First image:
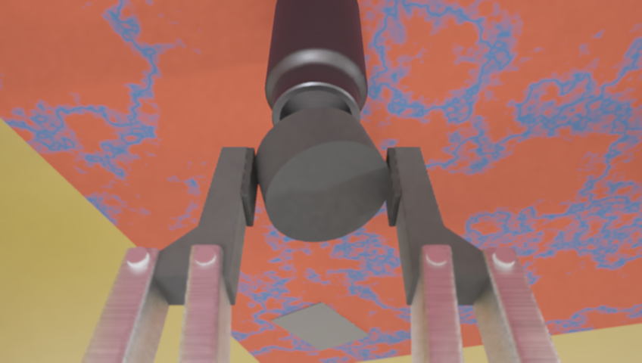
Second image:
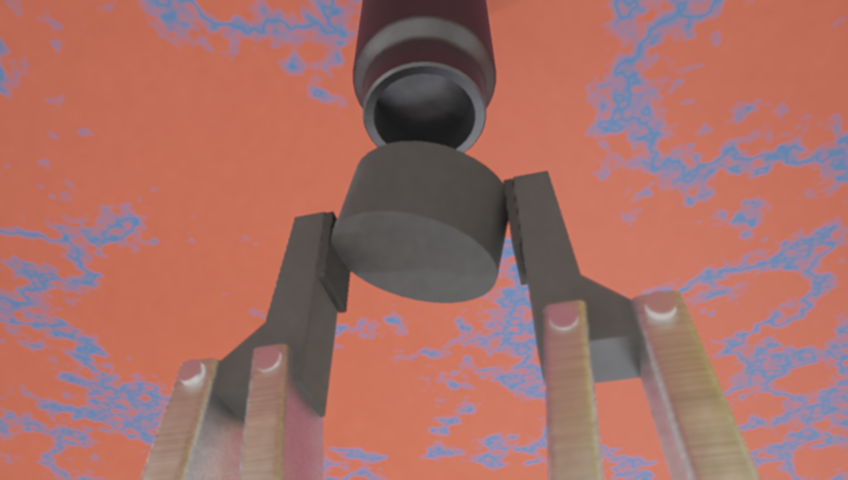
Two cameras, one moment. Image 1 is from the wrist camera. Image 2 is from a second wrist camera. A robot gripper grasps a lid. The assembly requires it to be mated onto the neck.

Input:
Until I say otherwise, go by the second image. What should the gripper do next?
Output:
Swing the lid's rear end 13° to the right and 11° nearer to the camera, pivoting on its leading end. Shift the lid 1.6 mm to the left and 3.9 mm nearer to the camera. Then guide it straight on.

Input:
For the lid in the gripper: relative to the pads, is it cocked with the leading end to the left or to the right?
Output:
right
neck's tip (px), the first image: (316, 120)
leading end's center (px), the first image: (313, 158)
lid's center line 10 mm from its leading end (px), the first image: (322, 178)
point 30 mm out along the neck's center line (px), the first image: (315, 185)
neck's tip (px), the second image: (424, 118)
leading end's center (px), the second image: (431, 194)
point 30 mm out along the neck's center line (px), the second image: (424, 204)
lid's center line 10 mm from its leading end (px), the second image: (421, 231)
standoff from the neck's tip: 22.7 mm
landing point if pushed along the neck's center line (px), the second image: (431, 131)
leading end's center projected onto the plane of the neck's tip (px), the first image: (313, 110)

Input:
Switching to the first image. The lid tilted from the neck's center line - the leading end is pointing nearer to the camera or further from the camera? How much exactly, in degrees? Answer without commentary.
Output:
8° further

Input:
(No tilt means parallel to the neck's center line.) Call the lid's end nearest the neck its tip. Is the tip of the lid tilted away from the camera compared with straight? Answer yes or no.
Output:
yes
